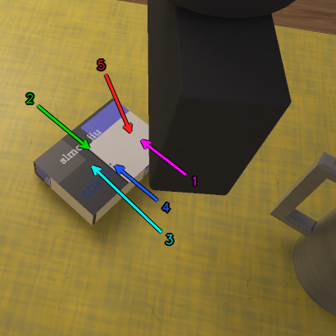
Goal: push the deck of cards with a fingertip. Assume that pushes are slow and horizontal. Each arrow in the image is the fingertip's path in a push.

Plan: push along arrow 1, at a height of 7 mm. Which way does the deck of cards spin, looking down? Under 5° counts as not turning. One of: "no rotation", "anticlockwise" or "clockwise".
anticlockwise
